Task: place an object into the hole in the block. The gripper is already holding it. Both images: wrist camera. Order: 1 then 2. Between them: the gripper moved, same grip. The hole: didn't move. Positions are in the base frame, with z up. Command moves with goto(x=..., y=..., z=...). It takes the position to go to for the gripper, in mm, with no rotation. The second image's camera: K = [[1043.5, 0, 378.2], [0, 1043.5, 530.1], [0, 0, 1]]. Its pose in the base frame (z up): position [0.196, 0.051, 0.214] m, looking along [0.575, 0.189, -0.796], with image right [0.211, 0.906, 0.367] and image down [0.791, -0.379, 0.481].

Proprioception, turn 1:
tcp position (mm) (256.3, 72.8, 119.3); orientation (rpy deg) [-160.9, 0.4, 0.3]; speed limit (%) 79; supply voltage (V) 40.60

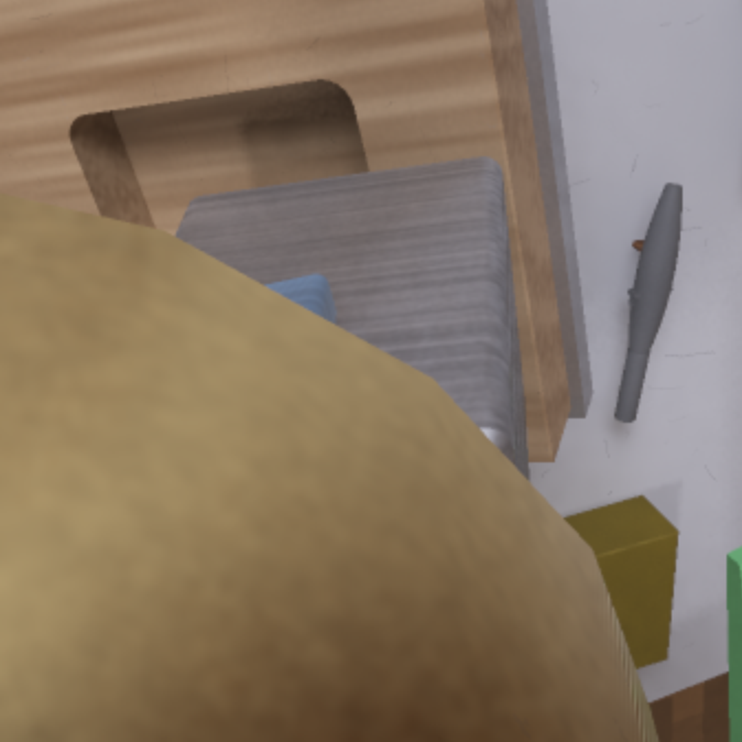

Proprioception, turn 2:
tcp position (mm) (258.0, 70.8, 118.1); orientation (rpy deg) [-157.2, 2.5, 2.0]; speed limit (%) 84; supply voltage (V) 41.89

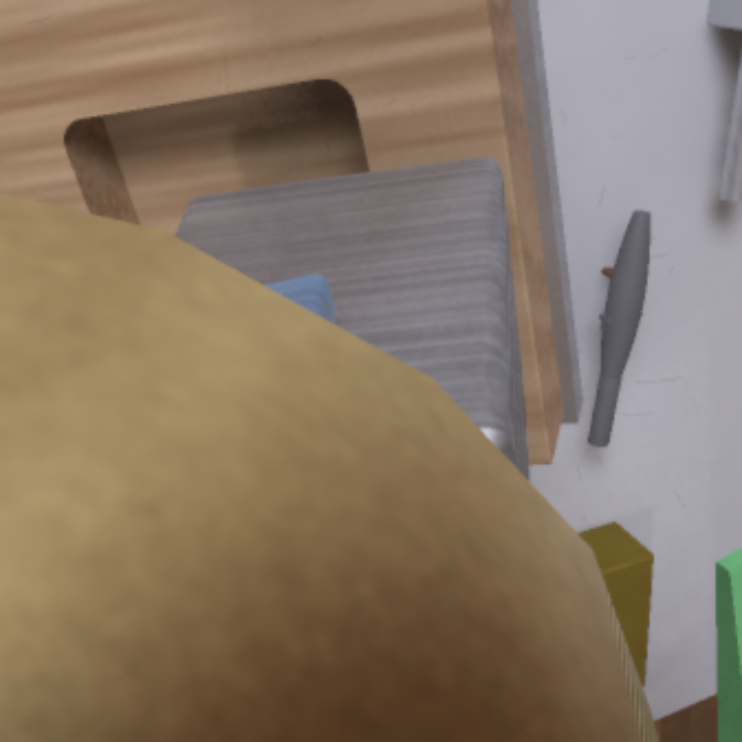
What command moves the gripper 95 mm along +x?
goto(x=353.0, y=70.8, z=118.1)
